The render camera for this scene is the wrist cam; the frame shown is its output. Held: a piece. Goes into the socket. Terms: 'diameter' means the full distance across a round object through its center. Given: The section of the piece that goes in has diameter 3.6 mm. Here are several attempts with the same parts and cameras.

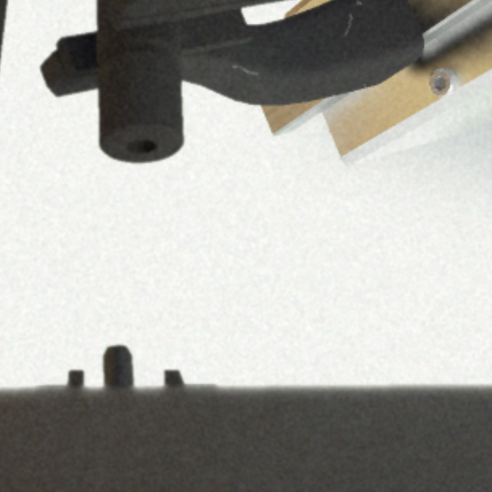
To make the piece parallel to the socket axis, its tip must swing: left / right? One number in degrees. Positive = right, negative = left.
2

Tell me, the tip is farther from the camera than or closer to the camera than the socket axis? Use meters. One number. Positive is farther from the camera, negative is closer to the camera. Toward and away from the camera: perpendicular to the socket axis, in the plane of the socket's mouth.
0.000

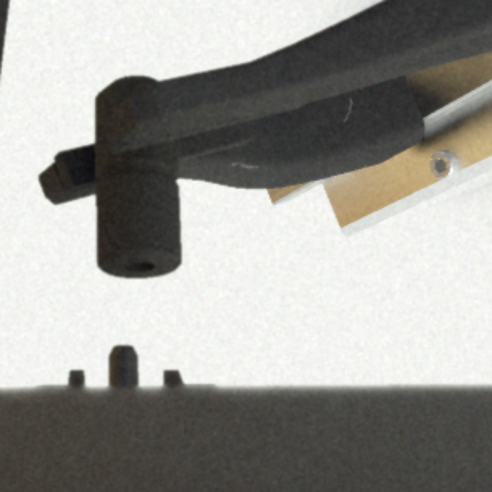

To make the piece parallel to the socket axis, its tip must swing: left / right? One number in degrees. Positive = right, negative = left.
0

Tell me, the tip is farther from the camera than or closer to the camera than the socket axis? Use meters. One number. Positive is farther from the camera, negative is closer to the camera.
-0.003

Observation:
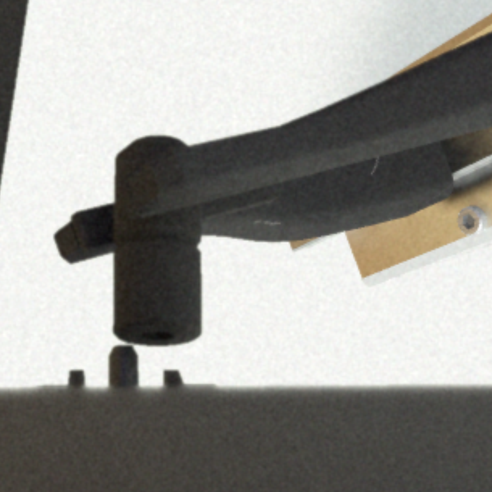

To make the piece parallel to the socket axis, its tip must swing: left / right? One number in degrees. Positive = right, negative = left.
1

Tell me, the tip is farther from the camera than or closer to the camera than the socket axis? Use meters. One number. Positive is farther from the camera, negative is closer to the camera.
0.000
